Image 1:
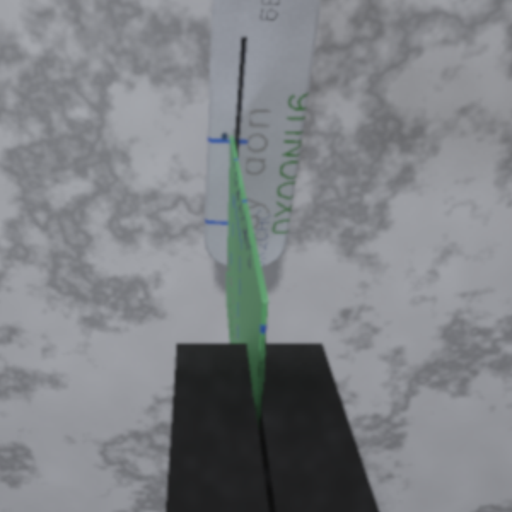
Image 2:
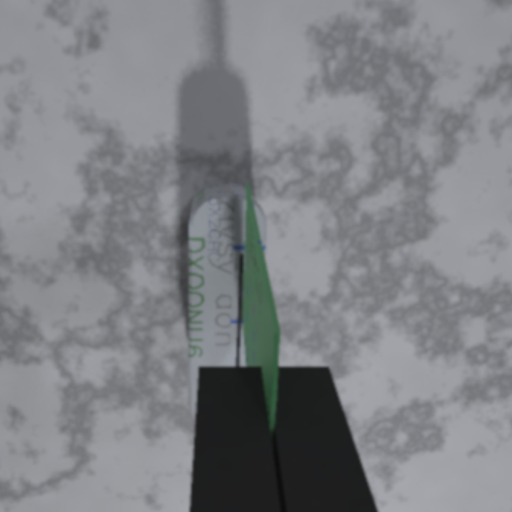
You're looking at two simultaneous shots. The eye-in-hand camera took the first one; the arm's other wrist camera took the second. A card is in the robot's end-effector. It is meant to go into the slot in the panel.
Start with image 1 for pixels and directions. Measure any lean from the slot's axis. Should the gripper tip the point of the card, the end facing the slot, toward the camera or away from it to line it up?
Toward the camera
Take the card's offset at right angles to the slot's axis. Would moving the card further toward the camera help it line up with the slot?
Yes
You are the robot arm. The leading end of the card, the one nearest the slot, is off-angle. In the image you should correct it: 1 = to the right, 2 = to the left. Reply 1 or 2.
1
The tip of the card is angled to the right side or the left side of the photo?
It is angled to the left side.
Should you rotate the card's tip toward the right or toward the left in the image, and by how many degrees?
Toward the right, 3°
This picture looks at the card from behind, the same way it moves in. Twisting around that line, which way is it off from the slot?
Counterclockwise.
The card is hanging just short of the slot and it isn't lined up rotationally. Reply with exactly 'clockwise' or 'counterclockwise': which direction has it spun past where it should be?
counterclockwise
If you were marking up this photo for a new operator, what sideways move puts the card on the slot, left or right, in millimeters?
Right, 3 mm
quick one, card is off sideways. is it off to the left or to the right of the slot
to the left
